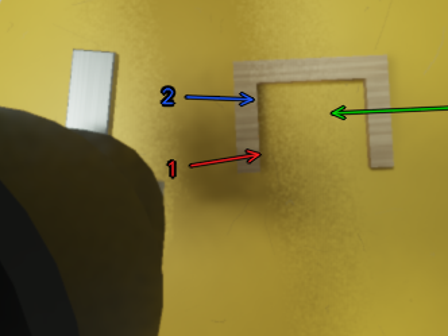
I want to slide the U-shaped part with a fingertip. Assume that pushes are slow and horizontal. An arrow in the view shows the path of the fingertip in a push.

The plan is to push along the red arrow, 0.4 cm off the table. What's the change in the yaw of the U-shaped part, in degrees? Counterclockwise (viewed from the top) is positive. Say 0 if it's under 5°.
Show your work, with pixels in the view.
The push goes from (190, 165) to (258, 154).
In the view, it goes mostly right.
The center of mass is at (311, 99).
The push's line passes below the center of mass.
Pushing right, below the center of mass, turns it counterclockwise.
Answer: 6
